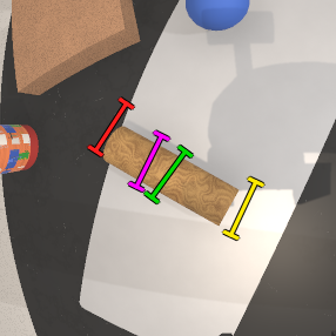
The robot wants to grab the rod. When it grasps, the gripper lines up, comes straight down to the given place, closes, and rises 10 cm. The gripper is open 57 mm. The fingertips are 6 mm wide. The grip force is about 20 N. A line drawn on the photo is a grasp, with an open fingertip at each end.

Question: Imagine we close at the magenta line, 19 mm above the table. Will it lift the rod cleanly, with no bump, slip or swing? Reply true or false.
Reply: true
